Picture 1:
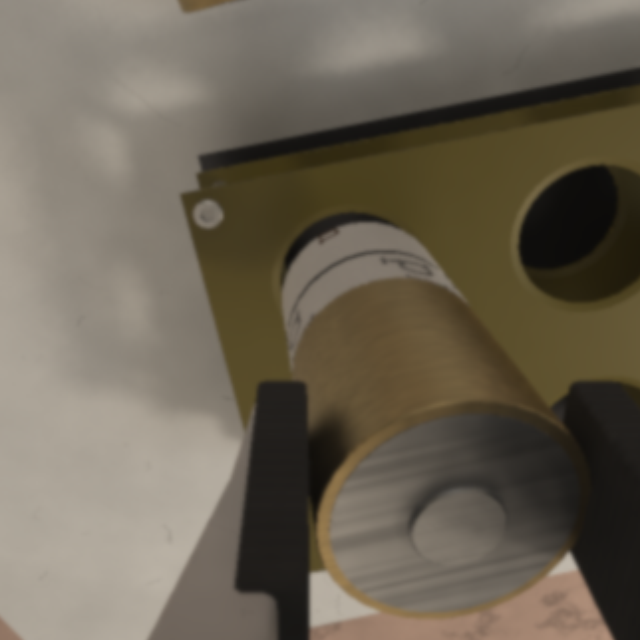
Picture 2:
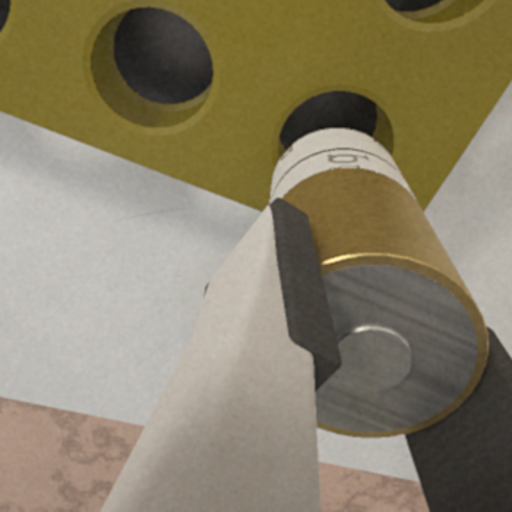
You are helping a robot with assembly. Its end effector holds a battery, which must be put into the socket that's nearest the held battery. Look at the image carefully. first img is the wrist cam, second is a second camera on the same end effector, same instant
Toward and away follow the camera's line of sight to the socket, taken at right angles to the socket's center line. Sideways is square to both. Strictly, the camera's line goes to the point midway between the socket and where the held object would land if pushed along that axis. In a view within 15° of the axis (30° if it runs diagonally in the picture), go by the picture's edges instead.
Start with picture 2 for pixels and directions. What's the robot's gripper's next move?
Swing the battery's tail end 5° to the far side, pivoting on its tip. Shift the battery 3.8 mm right and 2.3 mm to the near side. Then slide it straight in.
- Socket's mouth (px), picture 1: (351,281)
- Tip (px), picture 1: (360,297)
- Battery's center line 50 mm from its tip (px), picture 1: (429,457)
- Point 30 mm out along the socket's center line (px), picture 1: (363,339)
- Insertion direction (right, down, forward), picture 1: [0.00, -0.34, 0.94]
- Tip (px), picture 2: (334,188)
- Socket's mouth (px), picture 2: (336,147)
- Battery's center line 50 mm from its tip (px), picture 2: (359,307)
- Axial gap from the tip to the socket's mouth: 19.4 mm
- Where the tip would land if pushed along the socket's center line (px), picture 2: (325,158)
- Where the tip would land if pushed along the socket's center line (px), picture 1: (353,264)
